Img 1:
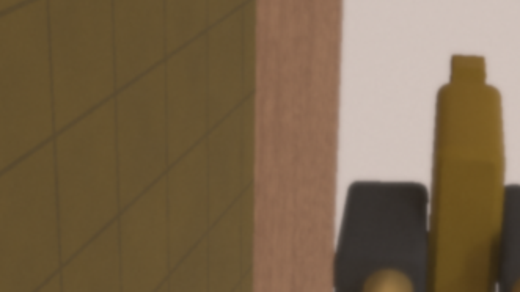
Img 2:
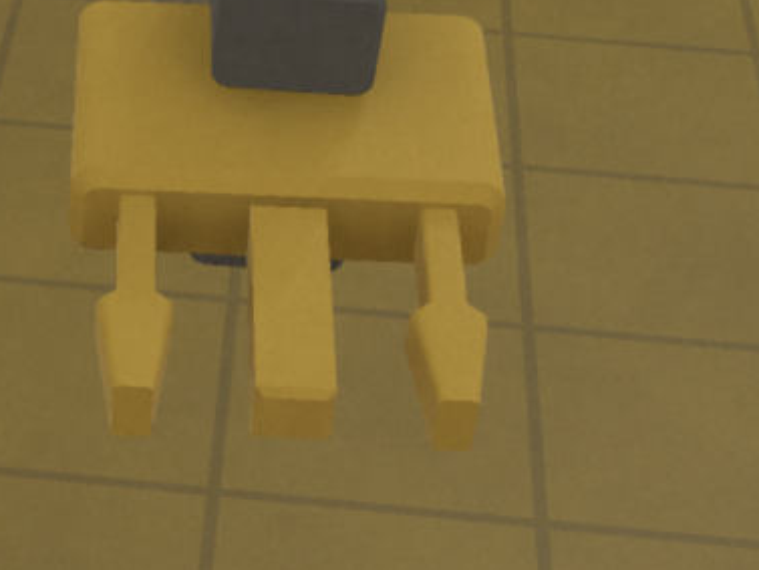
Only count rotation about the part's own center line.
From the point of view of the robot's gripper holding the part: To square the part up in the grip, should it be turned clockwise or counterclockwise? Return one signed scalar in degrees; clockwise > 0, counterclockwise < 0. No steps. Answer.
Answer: -2
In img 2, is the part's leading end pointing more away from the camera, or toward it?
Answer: Toward
